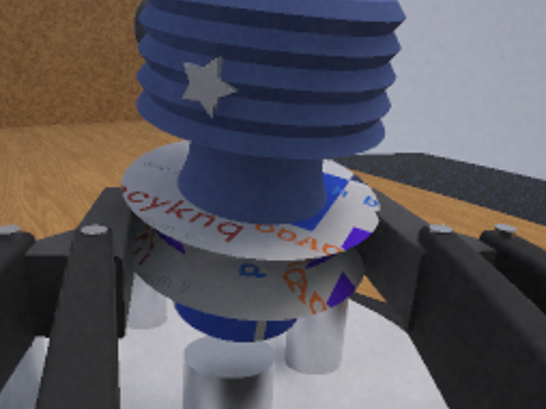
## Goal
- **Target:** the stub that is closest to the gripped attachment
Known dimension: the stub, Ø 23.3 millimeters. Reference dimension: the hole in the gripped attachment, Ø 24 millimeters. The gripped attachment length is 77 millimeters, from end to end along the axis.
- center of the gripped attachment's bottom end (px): x=236, y=298
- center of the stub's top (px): x=229, y=354
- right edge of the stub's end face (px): x=275, y=355
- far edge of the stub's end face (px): x=230, y=333
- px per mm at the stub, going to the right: 4.0
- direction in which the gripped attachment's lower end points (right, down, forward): [-0.05, 0.87, 0.49]
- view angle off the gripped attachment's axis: 52°
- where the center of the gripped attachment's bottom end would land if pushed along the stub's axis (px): x=235, y=342
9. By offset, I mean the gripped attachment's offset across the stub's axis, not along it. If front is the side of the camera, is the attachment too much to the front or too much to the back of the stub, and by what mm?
Too much to the back, 6 mm.
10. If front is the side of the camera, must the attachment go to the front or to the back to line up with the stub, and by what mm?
To the front, 6 mm.
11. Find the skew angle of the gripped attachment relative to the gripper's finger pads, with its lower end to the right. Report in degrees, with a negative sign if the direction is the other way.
-3
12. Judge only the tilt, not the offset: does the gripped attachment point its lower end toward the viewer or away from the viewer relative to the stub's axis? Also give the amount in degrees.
away, 15°
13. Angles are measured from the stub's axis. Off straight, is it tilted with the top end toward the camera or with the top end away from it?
Top toward
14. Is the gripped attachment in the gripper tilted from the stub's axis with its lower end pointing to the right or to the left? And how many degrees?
left, 5°
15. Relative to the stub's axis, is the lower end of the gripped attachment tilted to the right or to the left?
left
